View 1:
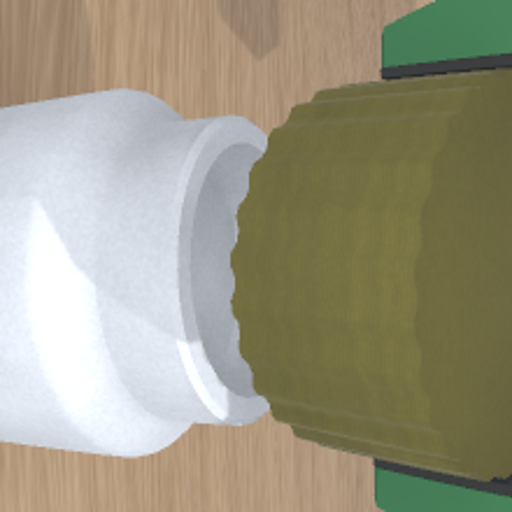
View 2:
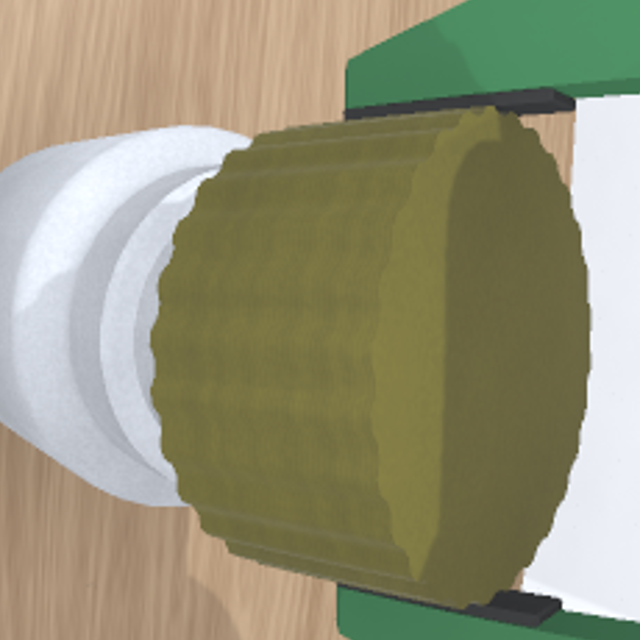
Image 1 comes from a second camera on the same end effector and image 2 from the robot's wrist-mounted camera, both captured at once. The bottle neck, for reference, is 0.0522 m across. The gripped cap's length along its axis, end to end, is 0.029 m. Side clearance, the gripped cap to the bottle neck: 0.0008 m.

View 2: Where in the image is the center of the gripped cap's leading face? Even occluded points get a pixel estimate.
(307,347)
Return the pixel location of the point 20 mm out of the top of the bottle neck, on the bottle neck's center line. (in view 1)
(366,266)
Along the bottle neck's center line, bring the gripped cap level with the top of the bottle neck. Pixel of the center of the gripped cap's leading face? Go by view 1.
(261,270)
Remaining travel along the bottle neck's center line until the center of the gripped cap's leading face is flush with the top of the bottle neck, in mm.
17.5 mm
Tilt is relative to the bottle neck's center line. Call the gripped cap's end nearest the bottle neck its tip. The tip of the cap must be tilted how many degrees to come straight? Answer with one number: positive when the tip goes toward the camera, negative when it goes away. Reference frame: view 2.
-17.7°
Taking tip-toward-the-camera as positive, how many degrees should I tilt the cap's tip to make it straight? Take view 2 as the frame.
-17.7 degrees
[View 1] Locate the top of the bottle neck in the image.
(252,269)
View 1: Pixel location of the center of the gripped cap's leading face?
(358,267)
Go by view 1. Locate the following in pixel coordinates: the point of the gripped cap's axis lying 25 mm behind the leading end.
(495,274)
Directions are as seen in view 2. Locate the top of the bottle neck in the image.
(261,334)
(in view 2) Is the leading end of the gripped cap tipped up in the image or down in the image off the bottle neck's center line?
Down
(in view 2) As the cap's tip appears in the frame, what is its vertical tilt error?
Tip tilted down
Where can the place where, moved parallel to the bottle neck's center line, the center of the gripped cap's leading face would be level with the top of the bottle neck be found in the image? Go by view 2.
(241,333)
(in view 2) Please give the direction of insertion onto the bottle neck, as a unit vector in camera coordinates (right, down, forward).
[-0.49, -0.07, 0.87]
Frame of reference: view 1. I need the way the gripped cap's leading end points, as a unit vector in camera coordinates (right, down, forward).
[-0.75, -0.01, 0.67]
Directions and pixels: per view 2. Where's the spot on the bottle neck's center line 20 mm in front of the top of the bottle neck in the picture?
(339,351)
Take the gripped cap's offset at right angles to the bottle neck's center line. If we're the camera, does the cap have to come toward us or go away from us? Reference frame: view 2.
away from us
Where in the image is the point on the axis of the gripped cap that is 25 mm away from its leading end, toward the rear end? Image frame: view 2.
(472,357)
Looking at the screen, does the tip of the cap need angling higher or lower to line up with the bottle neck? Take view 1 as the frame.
Lower
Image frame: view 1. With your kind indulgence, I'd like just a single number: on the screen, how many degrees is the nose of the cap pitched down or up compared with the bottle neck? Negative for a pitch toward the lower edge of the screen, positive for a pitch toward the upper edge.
+4.4°
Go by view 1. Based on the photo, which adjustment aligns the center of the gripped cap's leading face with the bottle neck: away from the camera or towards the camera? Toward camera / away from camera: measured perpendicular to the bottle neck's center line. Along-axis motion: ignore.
Towards
